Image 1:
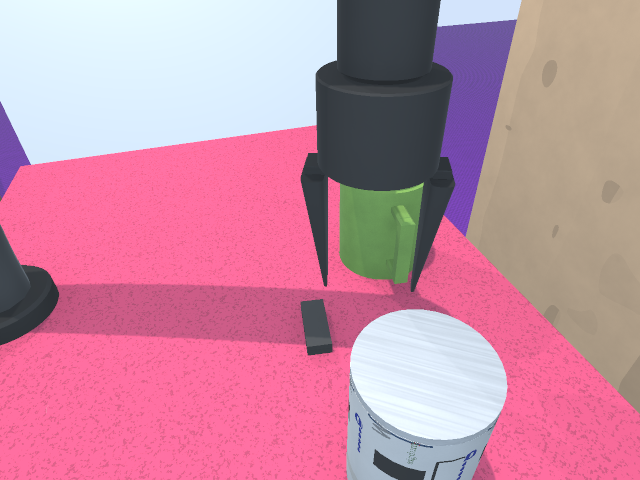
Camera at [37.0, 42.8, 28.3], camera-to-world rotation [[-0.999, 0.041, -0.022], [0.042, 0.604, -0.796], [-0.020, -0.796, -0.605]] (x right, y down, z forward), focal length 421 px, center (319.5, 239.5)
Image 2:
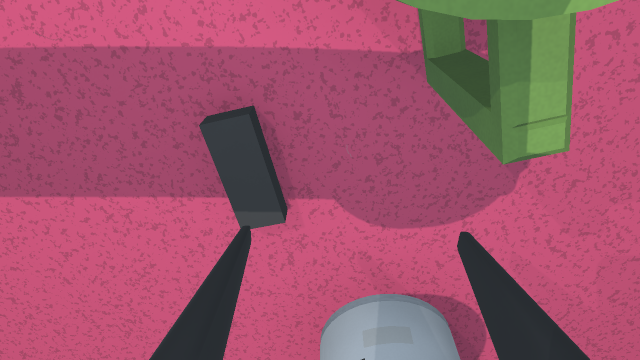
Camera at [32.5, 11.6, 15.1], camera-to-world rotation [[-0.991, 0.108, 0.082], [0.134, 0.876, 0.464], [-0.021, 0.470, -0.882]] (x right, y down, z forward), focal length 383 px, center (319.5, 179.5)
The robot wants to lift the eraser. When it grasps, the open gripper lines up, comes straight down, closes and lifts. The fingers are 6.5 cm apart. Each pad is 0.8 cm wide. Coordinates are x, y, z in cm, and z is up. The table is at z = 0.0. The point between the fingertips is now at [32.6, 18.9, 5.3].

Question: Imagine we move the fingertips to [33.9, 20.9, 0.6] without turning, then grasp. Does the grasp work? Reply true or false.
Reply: false

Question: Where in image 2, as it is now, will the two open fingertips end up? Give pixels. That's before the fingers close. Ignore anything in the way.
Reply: [251, 210] and [395, 214]

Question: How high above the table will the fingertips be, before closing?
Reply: 0.6 cm
